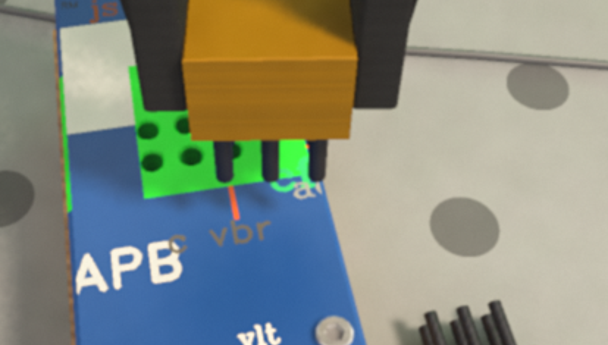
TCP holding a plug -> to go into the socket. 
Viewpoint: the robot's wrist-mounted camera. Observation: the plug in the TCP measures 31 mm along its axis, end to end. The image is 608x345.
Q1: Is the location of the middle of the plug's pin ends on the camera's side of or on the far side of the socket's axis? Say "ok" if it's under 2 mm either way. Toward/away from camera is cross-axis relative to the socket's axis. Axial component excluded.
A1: camera's side
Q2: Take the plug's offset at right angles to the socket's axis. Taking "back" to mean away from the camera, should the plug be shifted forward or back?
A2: back
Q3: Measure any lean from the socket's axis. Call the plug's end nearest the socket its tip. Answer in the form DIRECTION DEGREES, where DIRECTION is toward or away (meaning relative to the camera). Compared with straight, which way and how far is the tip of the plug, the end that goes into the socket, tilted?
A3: toward 7
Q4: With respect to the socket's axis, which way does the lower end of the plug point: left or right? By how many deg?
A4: right, 1°
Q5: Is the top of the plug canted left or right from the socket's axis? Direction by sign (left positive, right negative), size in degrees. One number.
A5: +1
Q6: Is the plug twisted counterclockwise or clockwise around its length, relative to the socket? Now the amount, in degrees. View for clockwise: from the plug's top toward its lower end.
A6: clockwise, 10°
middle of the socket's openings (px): (188,139)
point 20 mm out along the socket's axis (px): (181,76)
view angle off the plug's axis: 42°
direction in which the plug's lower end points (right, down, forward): [0.02, 0.65, 0.76]
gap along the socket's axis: 17 mm
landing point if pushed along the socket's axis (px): (269,207)
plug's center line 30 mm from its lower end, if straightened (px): (273,42)
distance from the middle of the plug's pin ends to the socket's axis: 23 mm
